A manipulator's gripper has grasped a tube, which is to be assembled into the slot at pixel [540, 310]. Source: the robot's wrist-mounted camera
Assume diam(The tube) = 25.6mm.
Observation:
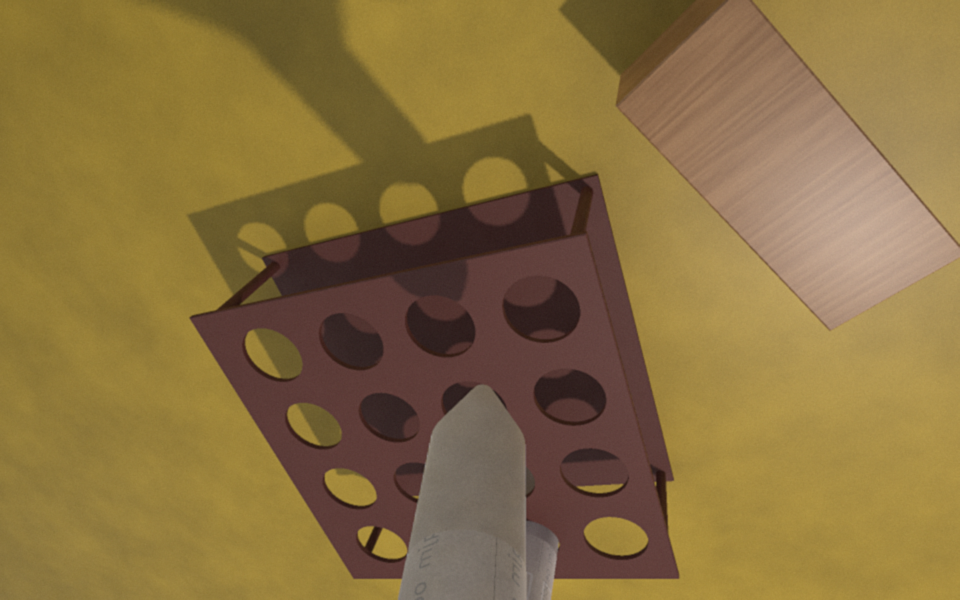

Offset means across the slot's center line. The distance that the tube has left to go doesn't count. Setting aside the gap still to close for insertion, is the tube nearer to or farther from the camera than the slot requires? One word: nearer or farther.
farther

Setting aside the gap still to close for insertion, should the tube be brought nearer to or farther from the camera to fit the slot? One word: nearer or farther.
nearer

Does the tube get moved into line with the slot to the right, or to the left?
right

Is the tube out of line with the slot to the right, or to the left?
left

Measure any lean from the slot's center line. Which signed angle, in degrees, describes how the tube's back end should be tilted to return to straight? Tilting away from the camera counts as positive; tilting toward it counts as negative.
+5°

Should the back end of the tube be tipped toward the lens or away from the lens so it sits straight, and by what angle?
Away from the lens, 5°

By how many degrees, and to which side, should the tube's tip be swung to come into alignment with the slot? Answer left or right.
9 degrees, right

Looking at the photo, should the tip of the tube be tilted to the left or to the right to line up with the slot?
To the right.
